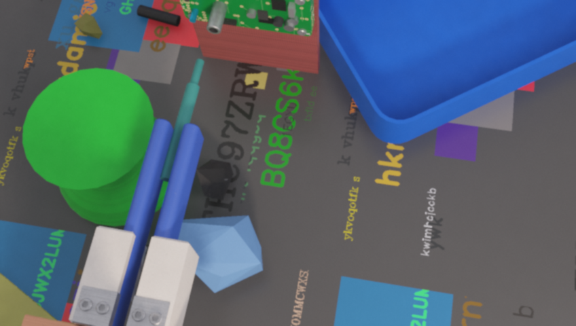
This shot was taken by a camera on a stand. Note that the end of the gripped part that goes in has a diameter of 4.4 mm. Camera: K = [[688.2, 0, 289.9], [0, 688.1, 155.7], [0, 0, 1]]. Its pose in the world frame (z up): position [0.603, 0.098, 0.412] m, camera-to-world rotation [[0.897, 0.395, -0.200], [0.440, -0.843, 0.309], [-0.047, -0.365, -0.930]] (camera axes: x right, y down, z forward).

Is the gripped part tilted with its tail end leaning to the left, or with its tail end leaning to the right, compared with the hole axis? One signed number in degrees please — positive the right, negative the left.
0

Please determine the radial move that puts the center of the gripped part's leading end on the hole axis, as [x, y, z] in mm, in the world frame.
[2.3, 0.6, -0.6]

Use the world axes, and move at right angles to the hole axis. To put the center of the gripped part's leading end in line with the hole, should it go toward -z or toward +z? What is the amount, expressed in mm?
0.6 mm -z

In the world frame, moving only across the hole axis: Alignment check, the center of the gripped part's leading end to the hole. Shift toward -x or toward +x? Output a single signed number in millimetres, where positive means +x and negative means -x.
+2.3

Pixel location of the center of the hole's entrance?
(213, 30)

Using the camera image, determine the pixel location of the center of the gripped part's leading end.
(200, 60)

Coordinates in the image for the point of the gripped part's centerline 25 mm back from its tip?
(188, 101)

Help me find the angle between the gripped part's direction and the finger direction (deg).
1

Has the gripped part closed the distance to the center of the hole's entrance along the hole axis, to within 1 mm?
no

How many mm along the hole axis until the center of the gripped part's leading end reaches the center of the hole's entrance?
20.1 mm

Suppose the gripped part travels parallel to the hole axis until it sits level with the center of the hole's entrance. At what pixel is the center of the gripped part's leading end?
(209, 29)

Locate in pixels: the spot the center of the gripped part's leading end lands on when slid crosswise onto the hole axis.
(204, 62)
